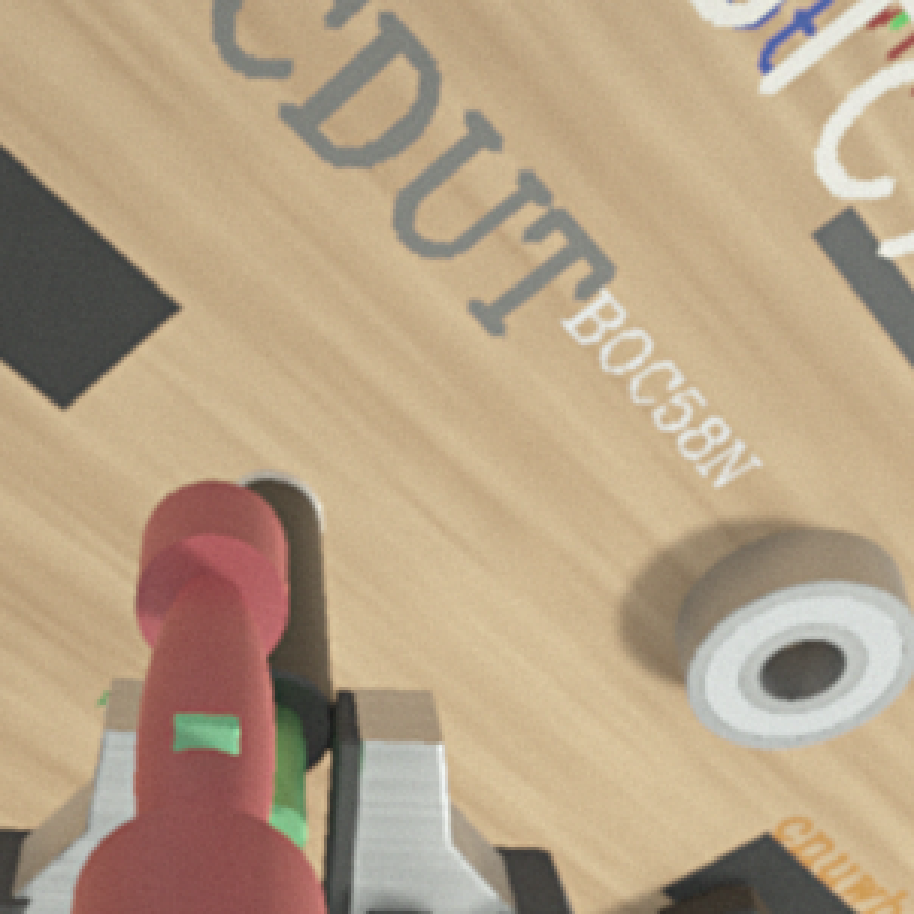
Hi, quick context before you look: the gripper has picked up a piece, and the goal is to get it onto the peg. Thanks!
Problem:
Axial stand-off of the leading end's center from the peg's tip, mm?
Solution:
8.2 mm

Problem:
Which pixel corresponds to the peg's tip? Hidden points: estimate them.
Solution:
[273, 838]

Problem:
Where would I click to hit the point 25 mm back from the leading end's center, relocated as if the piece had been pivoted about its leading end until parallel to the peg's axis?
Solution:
[207, 688]

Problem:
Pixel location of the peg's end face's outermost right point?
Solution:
[301, 838]

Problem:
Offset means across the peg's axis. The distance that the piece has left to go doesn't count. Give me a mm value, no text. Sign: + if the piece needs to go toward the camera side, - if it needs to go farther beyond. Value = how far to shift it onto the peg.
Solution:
-33.0

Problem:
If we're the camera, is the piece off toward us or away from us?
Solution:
toward us

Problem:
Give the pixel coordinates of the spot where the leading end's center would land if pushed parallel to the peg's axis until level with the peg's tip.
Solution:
[215, 510]

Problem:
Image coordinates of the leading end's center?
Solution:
[213, 548]

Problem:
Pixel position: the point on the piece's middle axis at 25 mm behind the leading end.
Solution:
[207, 688]

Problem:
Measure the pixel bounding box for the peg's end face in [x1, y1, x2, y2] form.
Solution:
[245, 814, 301, 861]

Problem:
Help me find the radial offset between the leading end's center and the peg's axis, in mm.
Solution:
33.5
